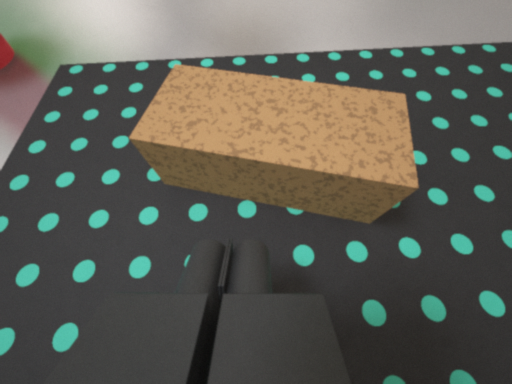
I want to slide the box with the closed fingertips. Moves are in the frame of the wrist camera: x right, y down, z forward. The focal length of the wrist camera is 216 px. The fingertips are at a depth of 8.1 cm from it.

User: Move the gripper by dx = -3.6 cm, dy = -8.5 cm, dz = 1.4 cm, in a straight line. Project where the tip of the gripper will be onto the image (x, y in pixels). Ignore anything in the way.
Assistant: (154, 59)

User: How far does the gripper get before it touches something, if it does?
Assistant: All the way

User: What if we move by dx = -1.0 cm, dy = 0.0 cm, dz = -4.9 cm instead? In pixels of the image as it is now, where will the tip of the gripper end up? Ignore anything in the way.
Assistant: (128, 369)

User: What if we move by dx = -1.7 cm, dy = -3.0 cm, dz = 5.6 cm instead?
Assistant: (215, 185)

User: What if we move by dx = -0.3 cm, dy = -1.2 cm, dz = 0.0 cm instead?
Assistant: (224, 230)
